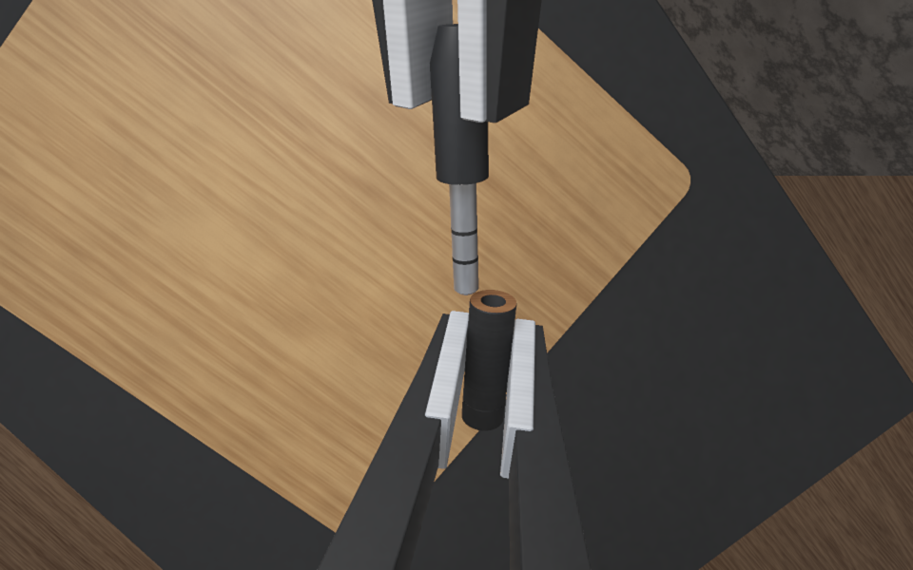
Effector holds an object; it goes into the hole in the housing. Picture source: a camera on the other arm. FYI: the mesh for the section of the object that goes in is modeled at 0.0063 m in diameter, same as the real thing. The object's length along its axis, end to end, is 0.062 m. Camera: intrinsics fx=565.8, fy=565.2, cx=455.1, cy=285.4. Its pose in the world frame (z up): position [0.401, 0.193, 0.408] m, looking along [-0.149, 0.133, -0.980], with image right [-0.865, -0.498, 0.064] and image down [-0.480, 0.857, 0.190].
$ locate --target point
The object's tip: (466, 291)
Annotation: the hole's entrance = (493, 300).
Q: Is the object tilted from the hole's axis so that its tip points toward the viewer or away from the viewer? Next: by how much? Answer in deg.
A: 0.7 deg away
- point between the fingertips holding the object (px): (457, 103)
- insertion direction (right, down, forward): [-0.05, 0.88, 0.47]
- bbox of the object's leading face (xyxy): [457, 286, 475, 295]
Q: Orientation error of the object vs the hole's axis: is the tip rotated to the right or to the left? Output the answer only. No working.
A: right
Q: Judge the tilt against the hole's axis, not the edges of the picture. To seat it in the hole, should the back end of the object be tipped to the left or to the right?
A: right
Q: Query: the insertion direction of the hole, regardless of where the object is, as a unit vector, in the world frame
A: [-0.45, 0.84, -0.29]
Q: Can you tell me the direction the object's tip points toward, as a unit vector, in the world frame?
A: [-0.53, 0.80, -0.29]
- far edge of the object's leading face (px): (466, 286)
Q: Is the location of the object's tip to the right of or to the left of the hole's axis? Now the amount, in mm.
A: 7.0 mm left
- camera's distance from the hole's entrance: 14.5 cm
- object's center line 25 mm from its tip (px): (463, 197)
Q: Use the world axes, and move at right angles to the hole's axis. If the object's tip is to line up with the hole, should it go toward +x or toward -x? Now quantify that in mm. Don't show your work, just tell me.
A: 6.3 mm -x
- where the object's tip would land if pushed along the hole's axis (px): (465, 298)
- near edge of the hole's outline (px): (493, 307)
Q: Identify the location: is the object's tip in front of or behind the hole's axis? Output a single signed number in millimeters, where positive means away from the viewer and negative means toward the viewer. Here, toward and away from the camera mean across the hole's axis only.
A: 0.0
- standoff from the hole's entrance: 2.2 mm
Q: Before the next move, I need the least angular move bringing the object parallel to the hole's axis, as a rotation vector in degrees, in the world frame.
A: [1, -1, -5]
